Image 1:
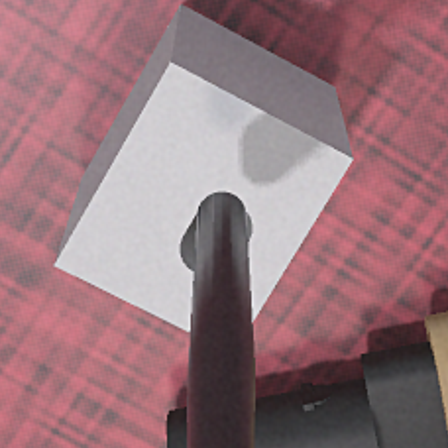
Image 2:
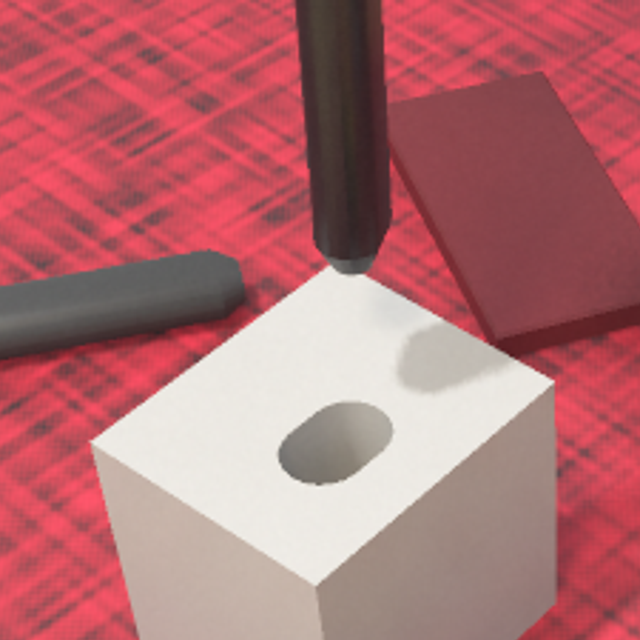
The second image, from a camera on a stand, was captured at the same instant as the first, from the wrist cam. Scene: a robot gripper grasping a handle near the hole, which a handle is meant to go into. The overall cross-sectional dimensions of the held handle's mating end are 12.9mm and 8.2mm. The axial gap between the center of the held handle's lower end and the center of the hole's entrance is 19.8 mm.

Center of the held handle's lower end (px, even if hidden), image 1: (221, 220)
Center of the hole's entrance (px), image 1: (216, 238)
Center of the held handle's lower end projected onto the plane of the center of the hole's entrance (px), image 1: (222, 176)
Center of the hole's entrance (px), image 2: (336, 442)
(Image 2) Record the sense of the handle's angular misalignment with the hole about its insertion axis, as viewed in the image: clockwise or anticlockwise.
anticlockwise
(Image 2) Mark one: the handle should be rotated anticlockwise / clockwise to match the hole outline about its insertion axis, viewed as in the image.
clockwise
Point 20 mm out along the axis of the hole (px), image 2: (321, 320)
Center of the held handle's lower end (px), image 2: (355, 256)
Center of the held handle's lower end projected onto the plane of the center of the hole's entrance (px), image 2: (367, 377)
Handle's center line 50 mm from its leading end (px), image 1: (221, 349)
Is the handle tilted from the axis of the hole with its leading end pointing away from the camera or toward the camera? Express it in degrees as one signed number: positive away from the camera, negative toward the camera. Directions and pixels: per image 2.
-4
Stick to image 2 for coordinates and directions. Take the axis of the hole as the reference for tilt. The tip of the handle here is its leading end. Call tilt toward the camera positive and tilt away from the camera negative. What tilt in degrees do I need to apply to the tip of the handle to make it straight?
-4°
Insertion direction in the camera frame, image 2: [-0.03, 0.63, 0.78]
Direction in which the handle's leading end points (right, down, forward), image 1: [-0.06, -0.17, 0.98]
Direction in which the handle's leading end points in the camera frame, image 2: [-0.05, 0.68, 0.73]
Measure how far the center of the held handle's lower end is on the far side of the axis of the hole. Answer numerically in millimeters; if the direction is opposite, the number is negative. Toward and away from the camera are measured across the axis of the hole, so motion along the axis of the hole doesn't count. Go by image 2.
+11.4
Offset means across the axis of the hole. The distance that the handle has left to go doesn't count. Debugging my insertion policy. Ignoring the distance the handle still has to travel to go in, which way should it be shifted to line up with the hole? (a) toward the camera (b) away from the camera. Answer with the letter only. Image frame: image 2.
a
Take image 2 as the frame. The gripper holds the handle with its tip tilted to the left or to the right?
The tip is tilted to the left.
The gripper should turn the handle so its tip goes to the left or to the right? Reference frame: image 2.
So the tip goes to the right.
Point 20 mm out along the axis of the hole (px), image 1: (214, 287)
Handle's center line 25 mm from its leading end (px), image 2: (343, 72)
